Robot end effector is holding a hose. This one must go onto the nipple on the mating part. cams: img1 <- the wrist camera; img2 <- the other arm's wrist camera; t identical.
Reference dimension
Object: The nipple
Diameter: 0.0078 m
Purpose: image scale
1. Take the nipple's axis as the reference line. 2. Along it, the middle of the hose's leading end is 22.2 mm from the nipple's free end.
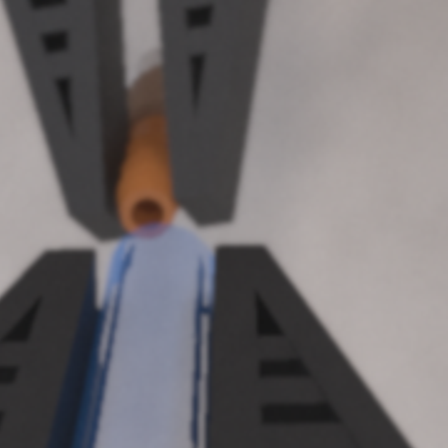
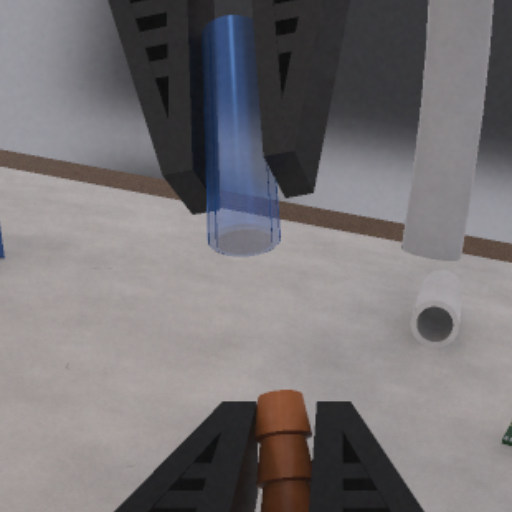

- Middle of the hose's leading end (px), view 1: [162, 273]
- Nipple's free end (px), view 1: [147, 214]
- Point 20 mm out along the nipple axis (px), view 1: [135, 294]
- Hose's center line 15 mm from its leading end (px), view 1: [154, 351]
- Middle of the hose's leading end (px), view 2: [244, 242]
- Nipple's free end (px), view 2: [280, 396]
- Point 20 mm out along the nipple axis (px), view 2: [271, 261]
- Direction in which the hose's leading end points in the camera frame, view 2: [0.10, 0.87, -0.48]
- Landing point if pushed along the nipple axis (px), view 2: [252, 393]
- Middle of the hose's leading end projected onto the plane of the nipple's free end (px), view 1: [172, 186]
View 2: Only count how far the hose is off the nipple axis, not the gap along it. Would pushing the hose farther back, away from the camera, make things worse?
No
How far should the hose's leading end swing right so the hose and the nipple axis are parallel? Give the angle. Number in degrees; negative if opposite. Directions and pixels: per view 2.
0
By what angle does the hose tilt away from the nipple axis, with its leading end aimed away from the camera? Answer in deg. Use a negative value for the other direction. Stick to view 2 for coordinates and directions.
0
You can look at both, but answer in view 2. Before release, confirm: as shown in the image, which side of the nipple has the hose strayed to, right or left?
Left
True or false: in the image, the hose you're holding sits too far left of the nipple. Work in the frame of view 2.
True
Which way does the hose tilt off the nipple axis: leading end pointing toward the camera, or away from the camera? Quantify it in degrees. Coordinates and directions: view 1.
0 degrees
